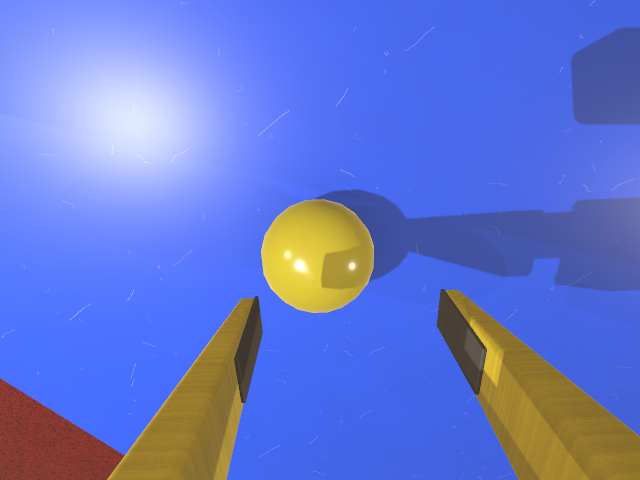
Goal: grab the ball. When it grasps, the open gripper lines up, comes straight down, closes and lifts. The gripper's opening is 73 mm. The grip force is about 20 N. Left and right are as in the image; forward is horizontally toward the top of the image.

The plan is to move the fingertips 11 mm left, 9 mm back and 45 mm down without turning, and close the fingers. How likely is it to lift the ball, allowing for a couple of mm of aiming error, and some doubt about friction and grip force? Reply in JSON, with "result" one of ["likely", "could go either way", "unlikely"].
{"result": "unlikely"}

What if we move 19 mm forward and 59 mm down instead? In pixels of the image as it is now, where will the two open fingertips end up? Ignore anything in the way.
(276, 224) and (407, 219)

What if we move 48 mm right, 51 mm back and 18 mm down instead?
(365, 376) and (505, 371)

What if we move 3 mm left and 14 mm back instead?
(256, 342) and (427, 336)
